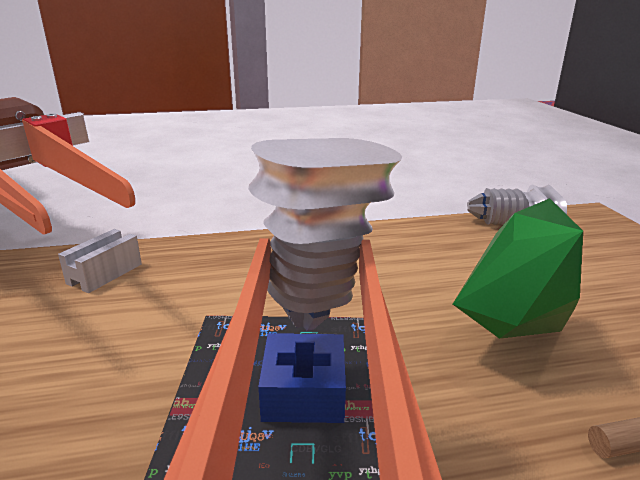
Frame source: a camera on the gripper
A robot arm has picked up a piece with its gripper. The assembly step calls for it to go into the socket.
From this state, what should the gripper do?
Swing the piece's top 7.2 deg left, pivoting on its tip. Twist it 31.6 deg clockwise, as seen from its top. Move the piece 7 mm towards the camera. Then slide it straight in.

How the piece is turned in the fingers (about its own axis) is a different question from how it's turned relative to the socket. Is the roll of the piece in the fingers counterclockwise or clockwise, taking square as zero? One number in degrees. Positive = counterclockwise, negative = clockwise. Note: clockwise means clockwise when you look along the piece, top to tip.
31.7

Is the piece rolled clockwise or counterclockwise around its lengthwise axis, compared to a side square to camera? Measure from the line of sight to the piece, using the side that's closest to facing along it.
counterclockwise
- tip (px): [304, 323]
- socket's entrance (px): [303, 358]
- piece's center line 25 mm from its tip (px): [314, 254]
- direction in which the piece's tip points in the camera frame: [-0.13, 0.89, 0.44]
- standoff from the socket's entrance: 8 mm
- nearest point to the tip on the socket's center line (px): [303, 337]
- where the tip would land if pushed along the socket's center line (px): [305, 345]
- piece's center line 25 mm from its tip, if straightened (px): [304, 254]
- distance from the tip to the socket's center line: 7 mm
